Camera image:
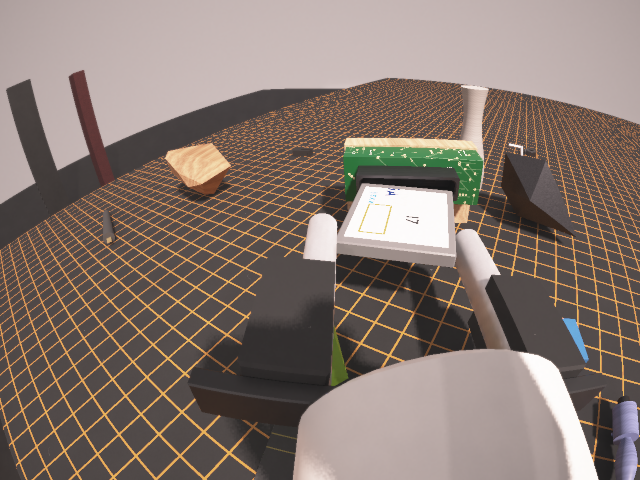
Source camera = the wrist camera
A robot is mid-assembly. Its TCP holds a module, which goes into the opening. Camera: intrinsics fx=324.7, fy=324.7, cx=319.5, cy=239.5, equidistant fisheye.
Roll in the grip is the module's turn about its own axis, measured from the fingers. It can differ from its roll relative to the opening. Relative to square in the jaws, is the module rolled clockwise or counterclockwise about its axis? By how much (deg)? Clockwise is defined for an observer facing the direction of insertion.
9 degrees counterclockwise
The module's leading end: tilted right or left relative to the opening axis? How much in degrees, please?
8 degrees right
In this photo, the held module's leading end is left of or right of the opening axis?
left
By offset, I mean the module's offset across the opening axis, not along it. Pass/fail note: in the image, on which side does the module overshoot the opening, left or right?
Left
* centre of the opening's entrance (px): [408, 188]
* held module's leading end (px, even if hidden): [406, 191]
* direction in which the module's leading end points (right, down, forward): [0.31, -0.56, 0.77]
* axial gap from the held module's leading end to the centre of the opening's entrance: 4.1 mm
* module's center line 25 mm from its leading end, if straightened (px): [409, 211]
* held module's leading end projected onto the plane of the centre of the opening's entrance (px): [406, 188]
